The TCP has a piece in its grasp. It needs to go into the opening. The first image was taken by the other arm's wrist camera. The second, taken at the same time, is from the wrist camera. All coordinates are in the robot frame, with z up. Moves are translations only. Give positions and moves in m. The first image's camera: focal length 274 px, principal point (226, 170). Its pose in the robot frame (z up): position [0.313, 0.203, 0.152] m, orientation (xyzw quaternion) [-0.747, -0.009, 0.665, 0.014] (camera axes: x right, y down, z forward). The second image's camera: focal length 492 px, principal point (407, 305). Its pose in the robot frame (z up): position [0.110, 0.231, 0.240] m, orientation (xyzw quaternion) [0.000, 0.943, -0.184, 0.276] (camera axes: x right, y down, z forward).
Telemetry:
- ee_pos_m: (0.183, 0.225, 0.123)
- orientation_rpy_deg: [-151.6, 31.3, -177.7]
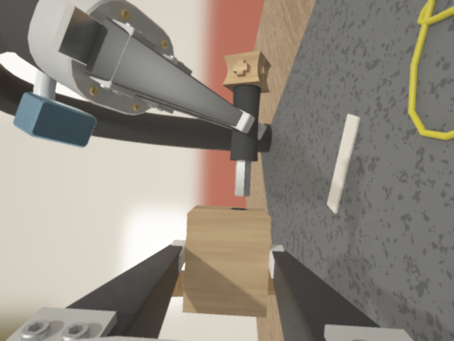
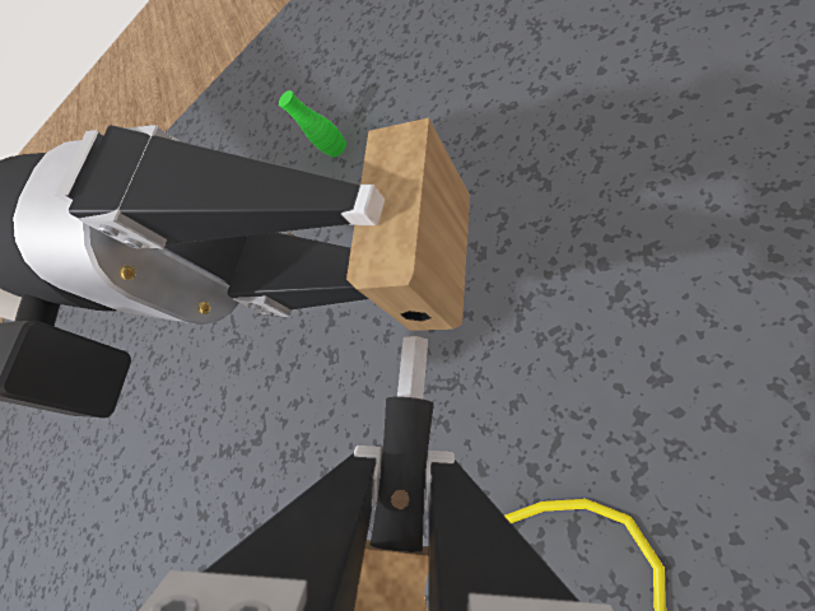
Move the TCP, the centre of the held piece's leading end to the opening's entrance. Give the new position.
(0.183, 0.219, 0.124)
